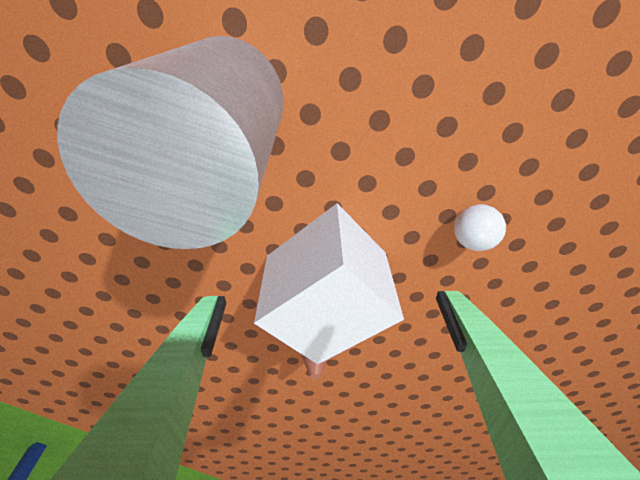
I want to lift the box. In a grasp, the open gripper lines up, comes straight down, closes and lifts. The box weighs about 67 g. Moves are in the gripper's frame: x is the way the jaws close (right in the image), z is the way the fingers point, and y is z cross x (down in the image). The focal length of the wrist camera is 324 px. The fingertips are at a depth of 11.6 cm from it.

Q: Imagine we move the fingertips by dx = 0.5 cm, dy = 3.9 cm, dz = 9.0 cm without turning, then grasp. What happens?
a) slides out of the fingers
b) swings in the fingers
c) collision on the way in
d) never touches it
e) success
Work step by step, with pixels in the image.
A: Open fingertips: (275, 238) and (390, 235)
Their height above the table: 2.4 cm
Way in: clear.
The fingers overlap it by 4.1 cm from their tips.
They meet a corner or a slope.
That's too steep for friction to hold.
Answer: a

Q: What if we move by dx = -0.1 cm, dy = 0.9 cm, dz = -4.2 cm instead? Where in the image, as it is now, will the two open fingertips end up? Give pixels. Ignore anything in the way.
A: (192, 435) and (471, 429)
